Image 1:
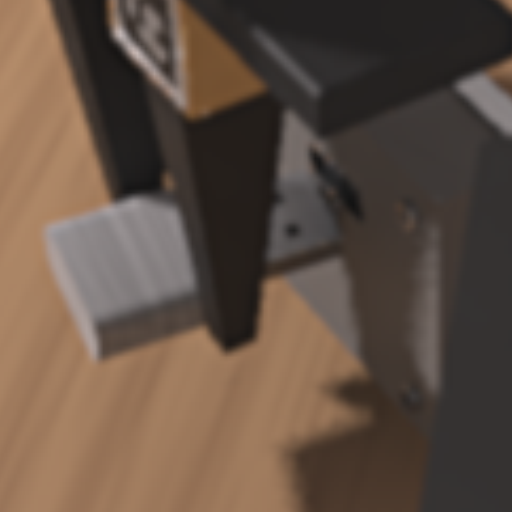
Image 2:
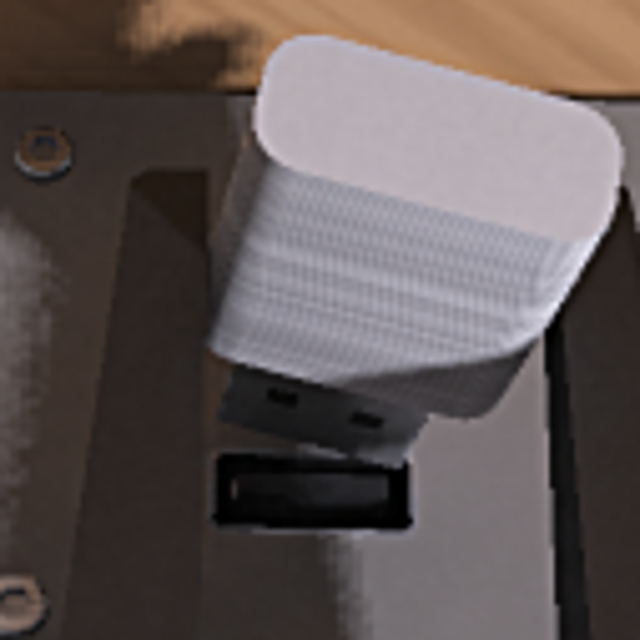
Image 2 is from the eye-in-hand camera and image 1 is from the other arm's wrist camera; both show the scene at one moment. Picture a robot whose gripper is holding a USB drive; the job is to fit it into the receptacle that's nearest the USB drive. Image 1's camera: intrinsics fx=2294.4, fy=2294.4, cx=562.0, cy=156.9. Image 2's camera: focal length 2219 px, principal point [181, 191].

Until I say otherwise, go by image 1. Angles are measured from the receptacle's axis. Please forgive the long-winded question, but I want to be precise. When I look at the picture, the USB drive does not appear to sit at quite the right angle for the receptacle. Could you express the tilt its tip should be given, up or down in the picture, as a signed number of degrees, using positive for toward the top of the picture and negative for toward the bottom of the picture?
+6°

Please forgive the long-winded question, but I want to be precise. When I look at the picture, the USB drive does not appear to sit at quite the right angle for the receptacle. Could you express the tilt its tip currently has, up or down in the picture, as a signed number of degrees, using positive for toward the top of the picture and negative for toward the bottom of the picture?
-6°

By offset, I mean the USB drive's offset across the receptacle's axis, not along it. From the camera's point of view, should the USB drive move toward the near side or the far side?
Toward the near side.

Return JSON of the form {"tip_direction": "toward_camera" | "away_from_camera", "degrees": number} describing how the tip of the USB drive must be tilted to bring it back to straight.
{"tip_direction": "away_from_camera", "degrees": 6}

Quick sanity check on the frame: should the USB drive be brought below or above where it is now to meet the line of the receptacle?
Above
